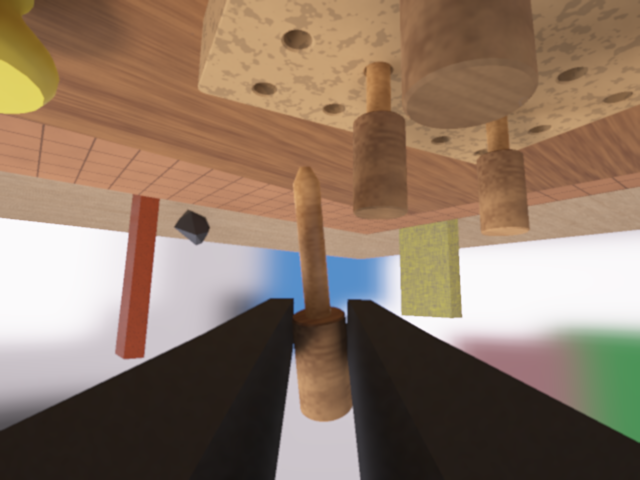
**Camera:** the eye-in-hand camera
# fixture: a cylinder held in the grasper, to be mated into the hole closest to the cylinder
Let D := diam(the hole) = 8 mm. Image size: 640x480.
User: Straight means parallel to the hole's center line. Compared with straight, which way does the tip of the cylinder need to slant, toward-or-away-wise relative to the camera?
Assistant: Away from the camera

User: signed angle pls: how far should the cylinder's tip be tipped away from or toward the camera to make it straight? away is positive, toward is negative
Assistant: +17°

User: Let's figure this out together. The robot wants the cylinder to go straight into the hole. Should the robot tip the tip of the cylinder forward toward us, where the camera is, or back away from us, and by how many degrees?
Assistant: Back away from us, 17 degrees.

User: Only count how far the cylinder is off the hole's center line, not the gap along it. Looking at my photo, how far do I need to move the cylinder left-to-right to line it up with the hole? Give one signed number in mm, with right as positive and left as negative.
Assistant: -3 mm

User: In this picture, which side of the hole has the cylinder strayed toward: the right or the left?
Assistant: It has strayed toward the right.

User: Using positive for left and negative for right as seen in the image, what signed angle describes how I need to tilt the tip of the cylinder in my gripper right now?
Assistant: -7°

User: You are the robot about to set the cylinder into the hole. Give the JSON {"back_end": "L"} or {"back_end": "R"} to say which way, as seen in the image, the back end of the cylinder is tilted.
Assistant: {"back_end": "R"}

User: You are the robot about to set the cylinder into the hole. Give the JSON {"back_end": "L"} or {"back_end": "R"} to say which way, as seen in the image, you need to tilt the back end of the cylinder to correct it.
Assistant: {"back_end": "L"}

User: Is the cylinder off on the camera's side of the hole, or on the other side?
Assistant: the other side

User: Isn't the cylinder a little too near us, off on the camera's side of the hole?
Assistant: No

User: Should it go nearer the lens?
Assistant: Yes
